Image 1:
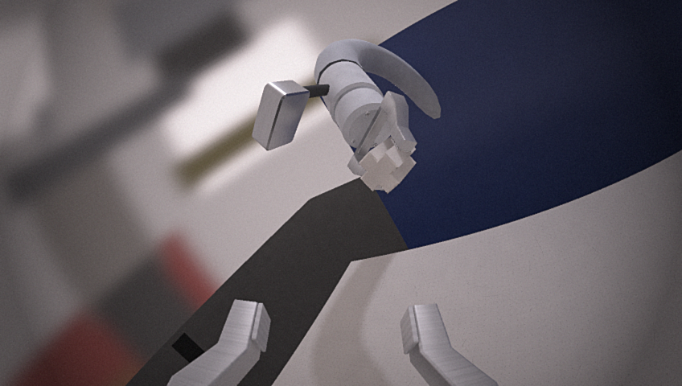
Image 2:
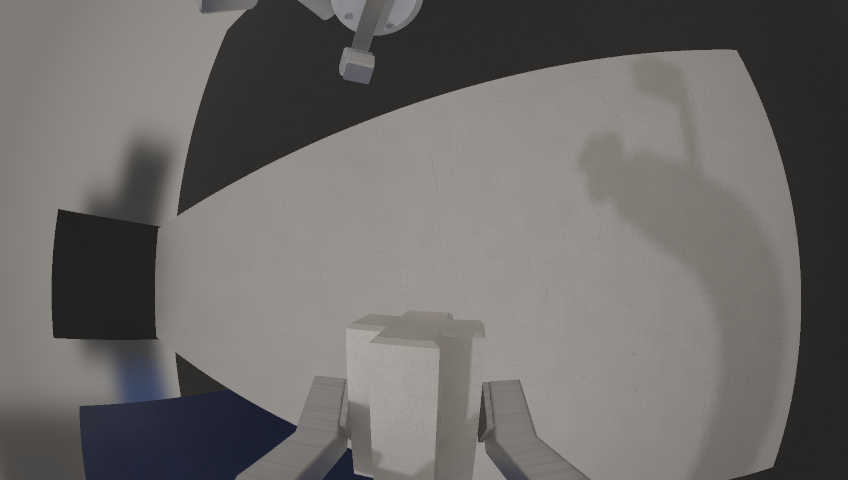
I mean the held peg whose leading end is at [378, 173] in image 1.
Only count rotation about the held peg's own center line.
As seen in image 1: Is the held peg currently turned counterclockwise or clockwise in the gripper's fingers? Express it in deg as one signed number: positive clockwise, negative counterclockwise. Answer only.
+11
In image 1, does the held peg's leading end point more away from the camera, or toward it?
Toward
